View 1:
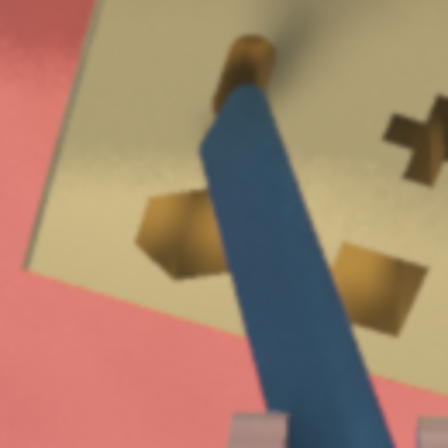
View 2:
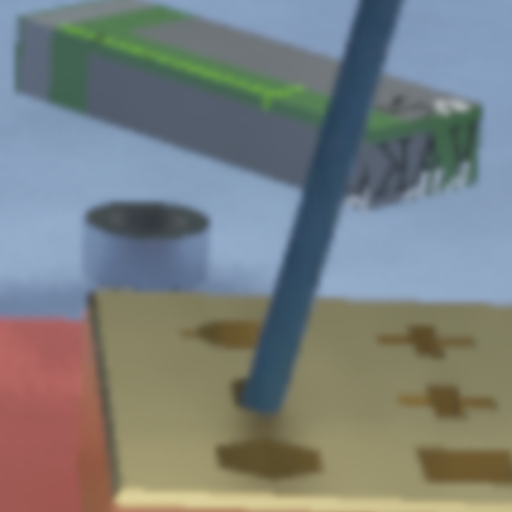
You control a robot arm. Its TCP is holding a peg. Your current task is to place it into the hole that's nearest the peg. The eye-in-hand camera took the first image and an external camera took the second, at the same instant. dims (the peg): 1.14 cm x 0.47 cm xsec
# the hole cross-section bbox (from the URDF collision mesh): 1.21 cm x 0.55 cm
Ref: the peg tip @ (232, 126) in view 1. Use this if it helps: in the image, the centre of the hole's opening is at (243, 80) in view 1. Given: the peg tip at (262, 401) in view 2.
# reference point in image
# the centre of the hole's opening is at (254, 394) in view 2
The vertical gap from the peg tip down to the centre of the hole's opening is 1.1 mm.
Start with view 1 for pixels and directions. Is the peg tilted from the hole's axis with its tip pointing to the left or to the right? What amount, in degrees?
Left, 13.1°
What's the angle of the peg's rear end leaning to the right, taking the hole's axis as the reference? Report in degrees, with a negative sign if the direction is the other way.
13.1
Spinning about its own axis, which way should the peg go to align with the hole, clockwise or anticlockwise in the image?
It should go anticlockwise.
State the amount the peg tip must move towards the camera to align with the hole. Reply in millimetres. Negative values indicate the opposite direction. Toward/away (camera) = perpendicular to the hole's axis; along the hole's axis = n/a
5
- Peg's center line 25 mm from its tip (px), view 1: (268, 241)
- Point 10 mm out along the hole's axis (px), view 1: (235, 121)
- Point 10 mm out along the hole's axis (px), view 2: (259, 317)
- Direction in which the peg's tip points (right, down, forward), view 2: [-0.23, 0.94, 0.25]
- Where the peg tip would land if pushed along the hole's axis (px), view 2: (262, 410)
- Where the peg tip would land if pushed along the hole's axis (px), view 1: (233, 122)
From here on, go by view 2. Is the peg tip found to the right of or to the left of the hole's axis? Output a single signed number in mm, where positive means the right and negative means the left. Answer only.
1
